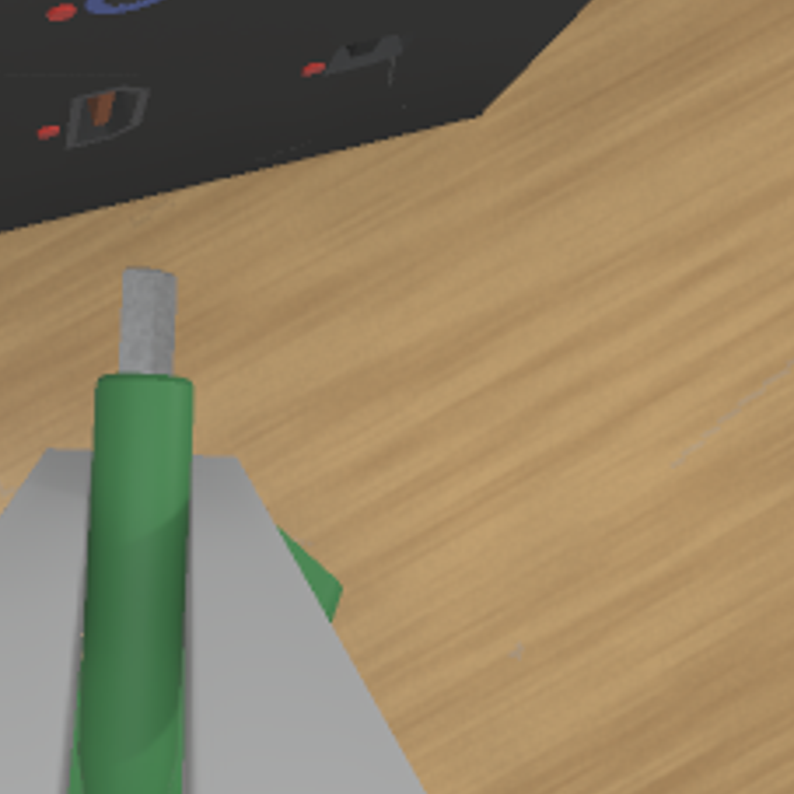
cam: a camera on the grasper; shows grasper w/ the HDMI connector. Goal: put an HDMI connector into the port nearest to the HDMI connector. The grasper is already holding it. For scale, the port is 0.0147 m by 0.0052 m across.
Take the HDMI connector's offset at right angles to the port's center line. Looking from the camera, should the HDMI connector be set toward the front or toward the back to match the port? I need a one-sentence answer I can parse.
It should be set toward the back.
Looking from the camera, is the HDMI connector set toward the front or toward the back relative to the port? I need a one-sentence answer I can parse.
It is set toward the front.
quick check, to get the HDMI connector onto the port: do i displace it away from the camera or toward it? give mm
away from the camera, 4.8 mm
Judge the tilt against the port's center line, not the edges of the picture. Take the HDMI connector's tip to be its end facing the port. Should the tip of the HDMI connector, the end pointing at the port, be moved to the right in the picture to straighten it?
No
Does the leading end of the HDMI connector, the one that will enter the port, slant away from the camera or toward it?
away
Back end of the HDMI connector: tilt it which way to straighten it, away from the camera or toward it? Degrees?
Away from the camera, 3°
